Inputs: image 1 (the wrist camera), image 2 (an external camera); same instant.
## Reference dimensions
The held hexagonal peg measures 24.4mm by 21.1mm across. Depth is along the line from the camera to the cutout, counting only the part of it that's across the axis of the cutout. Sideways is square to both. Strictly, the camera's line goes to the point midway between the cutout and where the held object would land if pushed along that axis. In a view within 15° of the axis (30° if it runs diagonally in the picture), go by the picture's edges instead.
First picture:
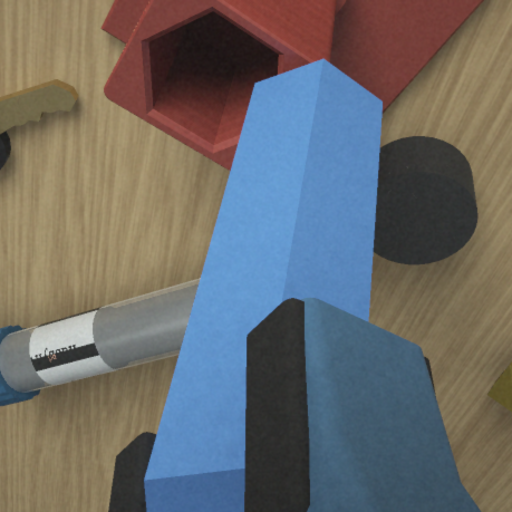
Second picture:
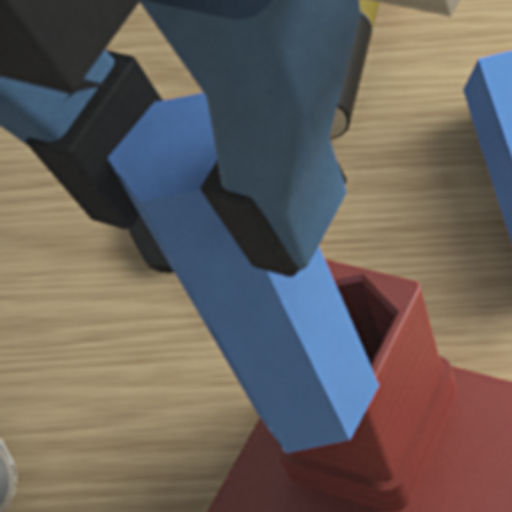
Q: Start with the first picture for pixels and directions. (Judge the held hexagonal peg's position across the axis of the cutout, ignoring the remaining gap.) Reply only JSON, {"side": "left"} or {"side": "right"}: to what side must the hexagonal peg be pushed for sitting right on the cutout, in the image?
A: {"side": "left"}
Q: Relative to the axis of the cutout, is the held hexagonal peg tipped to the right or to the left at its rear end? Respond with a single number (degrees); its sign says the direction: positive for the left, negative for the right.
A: 1
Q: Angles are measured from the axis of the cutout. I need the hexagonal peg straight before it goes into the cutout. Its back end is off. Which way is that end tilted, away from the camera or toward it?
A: Away from the camera.
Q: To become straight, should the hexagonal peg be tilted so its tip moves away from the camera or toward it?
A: It should be tilted so its tip moves away from the camera.
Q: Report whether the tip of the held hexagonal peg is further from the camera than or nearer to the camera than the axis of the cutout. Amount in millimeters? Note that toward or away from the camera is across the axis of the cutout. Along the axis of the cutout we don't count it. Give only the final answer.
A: Further, 1.4 mm
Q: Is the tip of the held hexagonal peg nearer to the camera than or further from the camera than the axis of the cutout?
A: Further
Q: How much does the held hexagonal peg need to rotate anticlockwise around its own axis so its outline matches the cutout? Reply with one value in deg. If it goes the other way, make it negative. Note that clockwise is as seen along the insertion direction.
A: 2
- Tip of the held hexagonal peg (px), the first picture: (314, 123)
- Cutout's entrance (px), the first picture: (212, 85)
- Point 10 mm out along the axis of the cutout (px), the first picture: (202, 117)
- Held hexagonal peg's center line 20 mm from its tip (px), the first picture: (301, 199)
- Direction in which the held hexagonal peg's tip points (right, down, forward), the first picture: [0.15, -0.73, 0.67]
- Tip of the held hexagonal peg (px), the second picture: (317, 398)
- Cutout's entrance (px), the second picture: (334, 325)
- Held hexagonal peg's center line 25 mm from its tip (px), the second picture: (280, 325)
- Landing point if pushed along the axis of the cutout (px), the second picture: (319, 403)
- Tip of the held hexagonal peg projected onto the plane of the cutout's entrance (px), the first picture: (314, 117)
